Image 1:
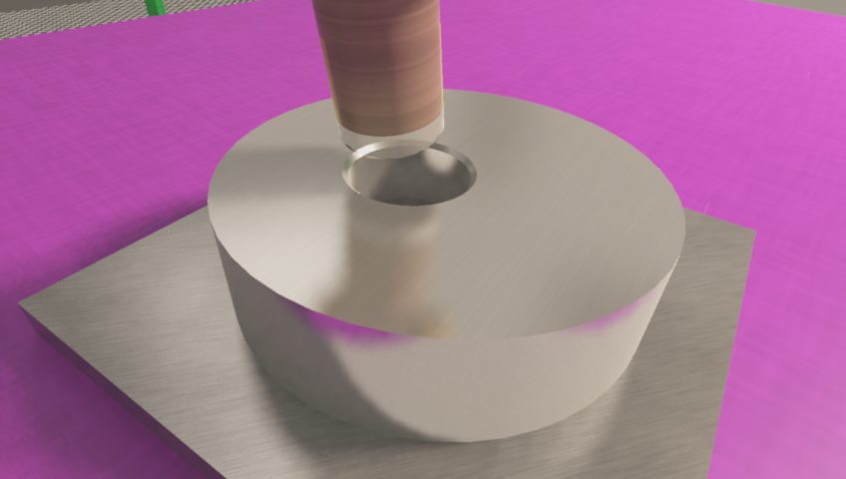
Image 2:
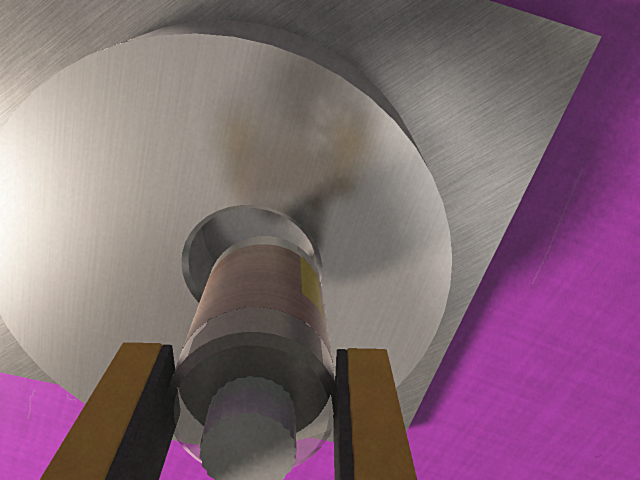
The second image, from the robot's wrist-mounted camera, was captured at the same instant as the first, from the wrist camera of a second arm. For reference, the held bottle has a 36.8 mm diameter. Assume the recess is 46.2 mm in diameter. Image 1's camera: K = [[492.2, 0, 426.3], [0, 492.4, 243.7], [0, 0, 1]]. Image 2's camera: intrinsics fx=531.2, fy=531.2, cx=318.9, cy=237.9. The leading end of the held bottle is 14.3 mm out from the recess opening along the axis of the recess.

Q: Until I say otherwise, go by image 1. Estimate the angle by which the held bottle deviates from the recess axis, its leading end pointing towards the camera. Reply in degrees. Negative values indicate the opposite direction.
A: -7
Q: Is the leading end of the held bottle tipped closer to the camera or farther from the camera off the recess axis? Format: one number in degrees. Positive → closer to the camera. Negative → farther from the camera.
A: -7
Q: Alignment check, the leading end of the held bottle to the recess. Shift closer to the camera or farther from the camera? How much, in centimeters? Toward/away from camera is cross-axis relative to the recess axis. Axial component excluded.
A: 0.0 cm
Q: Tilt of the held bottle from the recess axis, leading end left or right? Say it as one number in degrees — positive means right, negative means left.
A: +6
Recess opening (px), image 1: (409, 169)
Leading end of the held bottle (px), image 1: (392, 132)
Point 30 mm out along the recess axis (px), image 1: (412, 90)
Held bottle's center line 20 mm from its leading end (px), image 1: (386, 79)
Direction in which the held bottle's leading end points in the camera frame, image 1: [0.06, 0.71, 0.70]
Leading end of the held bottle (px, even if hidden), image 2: (265, 286)
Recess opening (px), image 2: (252, 269)
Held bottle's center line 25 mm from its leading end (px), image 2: (261, 321)
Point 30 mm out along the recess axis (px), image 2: (240, 319)
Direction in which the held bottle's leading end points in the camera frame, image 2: [-0.05, -0.31, 0.95]
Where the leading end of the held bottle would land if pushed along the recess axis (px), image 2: (269, 265)
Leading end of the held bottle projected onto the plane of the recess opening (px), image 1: (392, 168)
